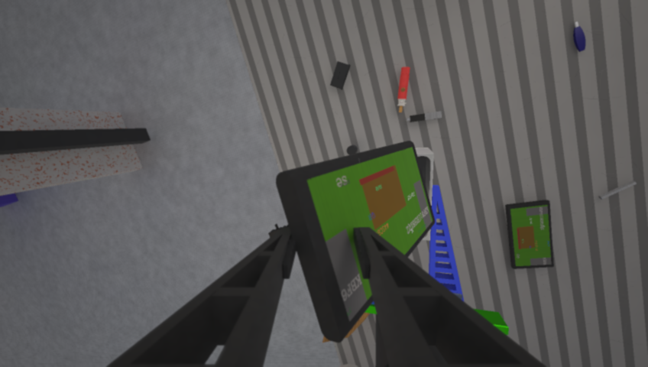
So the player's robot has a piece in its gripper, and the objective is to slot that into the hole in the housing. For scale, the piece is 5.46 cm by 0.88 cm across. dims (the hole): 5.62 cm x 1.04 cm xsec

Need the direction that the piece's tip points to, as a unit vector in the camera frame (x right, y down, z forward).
[0.60, -0.22, 0.77]

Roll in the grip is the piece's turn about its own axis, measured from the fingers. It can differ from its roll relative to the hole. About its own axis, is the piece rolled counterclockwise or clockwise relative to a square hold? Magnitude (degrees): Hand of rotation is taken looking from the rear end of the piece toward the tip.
21° counterclockwise

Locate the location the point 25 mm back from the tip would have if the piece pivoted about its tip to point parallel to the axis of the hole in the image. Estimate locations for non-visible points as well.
[420, 194]

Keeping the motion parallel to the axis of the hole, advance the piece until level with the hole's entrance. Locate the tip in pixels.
[417, 180]

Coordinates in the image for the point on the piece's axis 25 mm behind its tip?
[403, 193]

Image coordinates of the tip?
[417, 183]

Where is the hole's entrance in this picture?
[420, 198]

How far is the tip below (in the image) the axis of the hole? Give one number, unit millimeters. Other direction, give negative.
-11.9

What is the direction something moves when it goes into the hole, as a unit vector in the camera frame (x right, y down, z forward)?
[0.28, -0.23, 0.93]

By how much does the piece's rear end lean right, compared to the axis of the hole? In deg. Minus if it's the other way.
-20

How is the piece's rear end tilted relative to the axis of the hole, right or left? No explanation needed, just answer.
left

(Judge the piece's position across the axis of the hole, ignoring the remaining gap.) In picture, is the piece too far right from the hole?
No

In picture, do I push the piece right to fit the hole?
Yes

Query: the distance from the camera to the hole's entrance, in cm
17.8 cm

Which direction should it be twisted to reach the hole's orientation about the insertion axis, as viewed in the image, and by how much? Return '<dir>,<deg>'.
clockwise,17

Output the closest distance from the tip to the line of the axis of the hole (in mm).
12.3
